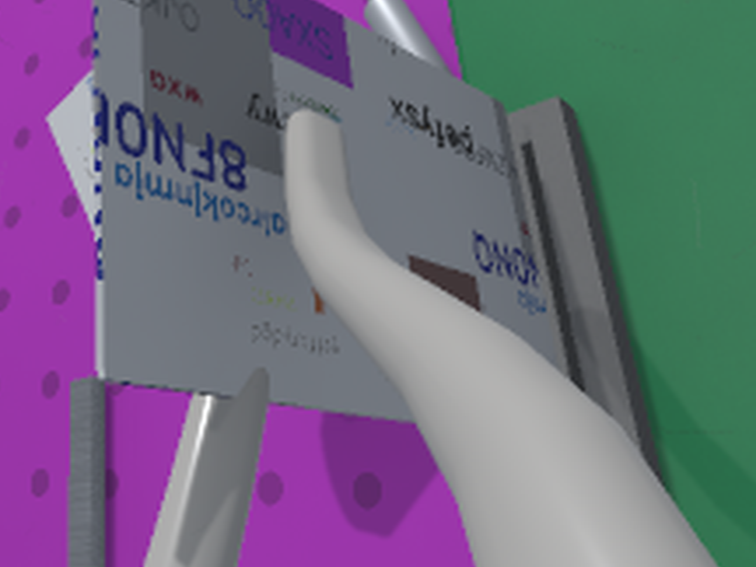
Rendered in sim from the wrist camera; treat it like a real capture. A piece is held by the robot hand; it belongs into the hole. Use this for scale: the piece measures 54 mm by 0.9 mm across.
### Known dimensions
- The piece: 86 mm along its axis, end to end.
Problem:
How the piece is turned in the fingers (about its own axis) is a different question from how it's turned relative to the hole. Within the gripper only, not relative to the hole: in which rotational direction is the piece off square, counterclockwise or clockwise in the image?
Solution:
Clockwise

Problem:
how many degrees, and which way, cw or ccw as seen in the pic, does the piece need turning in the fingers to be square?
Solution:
30° ccw

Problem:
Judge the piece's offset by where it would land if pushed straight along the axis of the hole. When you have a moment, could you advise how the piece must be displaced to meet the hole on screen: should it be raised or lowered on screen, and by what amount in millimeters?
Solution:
Lowered, 4 mm

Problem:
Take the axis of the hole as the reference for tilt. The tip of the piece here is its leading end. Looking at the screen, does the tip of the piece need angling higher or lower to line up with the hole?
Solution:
Lower

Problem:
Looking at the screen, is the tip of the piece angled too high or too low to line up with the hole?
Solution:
Too high

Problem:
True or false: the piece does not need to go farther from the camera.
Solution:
True

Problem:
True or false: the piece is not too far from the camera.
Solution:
False

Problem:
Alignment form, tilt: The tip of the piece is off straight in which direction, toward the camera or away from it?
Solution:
The tip is off straight by 4° toward the camera.

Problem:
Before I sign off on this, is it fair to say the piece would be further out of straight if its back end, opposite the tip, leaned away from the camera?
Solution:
Yes

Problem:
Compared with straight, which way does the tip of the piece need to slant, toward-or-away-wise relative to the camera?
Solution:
Away from the camera
